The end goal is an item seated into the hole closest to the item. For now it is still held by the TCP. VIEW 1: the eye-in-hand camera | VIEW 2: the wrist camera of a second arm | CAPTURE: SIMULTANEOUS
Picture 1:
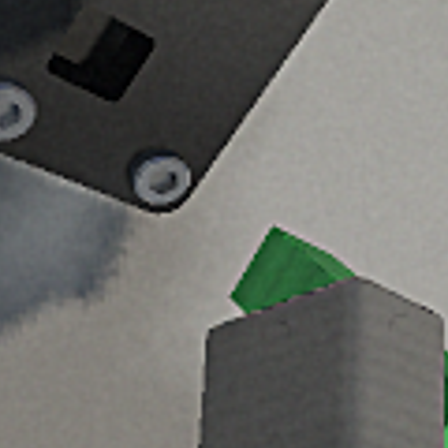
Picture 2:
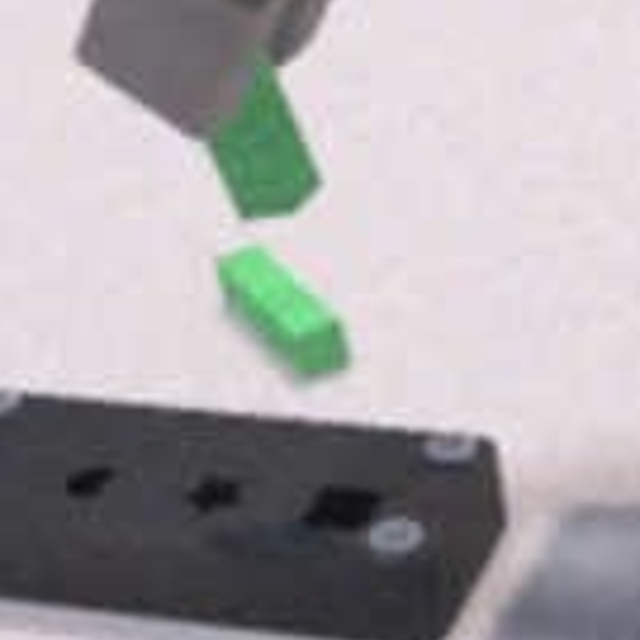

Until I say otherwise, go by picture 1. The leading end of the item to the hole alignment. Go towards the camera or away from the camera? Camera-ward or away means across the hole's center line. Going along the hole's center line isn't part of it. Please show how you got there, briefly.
Picture 1: tip at (283, 277), hole at (101, 55)
Picture 2: tip at (282, 202), hole at (342, 508)
Let g be the gap along the axis, d the offset away from picture 1's camera, and s the offset to the right in picture 1
s ≈ 5.3 mm
In picture 1 it looks 23.7 mm out along the axis: 0.52 g + 0.85 d - 0.03 s = 23.7
In picture 2 it looks 36.9 mm out along the axis: 0.83 g + 0.26 d + 0.5 s = 36.9
Solving: g = 40.2 mm, d = 3.5 mm
=> towards
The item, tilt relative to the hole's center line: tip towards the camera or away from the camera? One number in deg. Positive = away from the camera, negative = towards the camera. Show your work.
Tip at (283, 277)
20 mm back along its center line: (394, 378)
If it were straight, that would be at (366, 421)
The difference has a component of 19.7 px towards the camera
At about 7.52 px/mm, that's 19.7 / 7.52 = 2.6 mm
Its back end leans asin(2.6 / 20) = 7° that way, so its tip points away from the camera
=> 7
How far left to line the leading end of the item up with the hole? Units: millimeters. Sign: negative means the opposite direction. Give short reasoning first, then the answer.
Tip at (283, 277), hole at (101, 55)
Gap along the axis ≈ 40.3 mm
Pushed straight in, it lands at (158, 60)
Its miss has a component of 47.5 px right
Scale that way ≈ 9.03 px/mm
Offset = 47.5 / 9.03 = 5.3 mm
=> 5.3
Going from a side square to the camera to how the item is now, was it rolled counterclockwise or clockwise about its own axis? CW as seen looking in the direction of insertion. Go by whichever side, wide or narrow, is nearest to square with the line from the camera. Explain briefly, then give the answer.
Across its tip, its midline runs from (261, 312) to (305, 241)
Square to the camera, that would run from (254, 307) to (312, 246)
So it's rolled about 15° counterclockwise
=> counterclockwise
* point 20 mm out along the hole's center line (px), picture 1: (154, 155)
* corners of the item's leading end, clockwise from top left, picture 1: (272, 224), (335, 256), (293, 325), (228, 298)
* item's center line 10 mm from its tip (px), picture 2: (247, 125)
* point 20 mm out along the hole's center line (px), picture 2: (314, 376)
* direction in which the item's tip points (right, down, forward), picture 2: [0.29, 0.77, 0.56]
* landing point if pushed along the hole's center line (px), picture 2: (341, 481)
